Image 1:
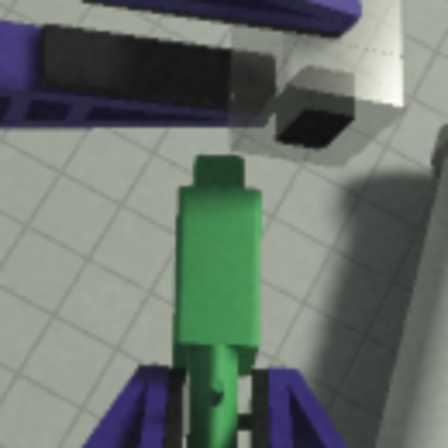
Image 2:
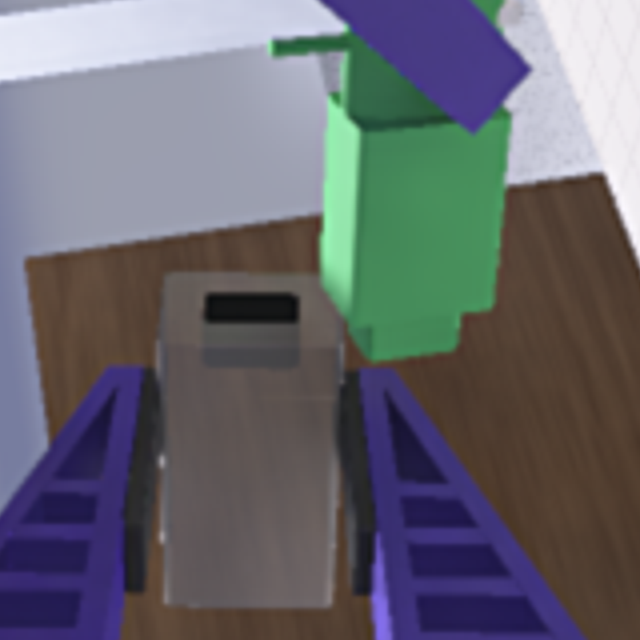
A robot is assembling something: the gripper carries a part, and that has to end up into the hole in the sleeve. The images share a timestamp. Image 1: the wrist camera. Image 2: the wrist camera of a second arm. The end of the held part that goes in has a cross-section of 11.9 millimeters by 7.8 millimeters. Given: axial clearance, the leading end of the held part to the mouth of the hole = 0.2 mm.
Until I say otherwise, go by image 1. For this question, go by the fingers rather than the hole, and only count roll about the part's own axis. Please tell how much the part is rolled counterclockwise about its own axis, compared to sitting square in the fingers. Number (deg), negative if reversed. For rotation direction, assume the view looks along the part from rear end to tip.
-3
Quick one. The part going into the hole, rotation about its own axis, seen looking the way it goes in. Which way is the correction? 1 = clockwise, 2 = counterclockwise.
1
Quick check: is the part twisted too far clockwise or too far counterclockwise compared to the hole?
counterclockwise
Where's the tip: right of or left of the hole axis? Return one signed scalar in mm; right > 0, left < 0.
-14.3
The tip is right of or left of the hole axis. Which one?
left
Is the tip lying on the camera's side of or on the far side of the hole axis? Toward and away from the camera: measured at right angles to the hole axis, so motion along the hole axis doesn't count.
far side
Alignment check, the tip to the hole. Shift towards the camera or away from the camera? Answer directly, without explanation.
towards
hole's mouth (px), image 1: (314,129)
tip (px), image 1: (218,169)
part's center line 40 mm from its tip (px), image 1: (212,421)
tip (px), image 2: (402,341)
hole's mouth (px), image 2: (251,307)
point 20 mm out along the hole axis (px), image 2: (253,162)
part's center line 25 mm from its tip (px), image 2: (416,151)
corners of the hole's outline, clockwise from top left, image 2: (204,291), (299,292), (300,324), (202,323)
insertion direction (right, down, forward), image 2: [-0.01, 0.85, 0.53]
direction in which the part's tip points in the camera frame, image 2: [-0.01, 0.85, 0.53]
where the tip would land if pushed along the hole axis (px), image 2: (402,342)
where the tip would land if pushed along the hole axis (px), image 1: (218,168)
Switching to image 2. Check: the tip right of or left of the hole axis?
right
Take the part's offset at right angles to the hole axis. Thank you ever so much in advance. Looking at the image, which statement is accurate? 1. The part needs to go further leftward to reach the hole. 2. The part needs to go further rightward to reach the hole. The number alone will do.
1
